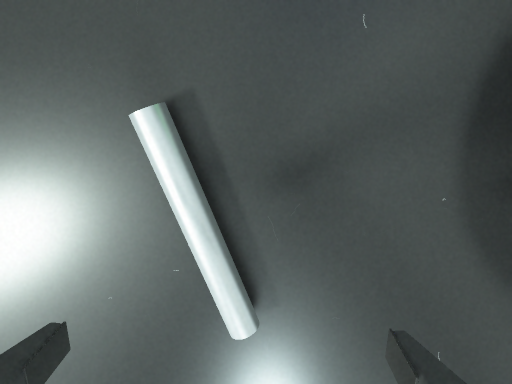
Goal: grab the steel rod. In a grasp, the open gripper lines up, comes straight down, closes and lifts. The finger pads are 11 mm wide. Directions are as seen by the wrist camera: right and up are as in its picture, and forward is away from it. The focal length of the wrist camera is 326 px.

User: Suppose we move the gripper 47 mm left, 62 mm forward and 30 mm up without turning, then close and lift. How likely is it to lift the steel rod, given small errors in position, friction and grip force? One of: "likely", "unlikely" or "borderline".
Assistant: likely
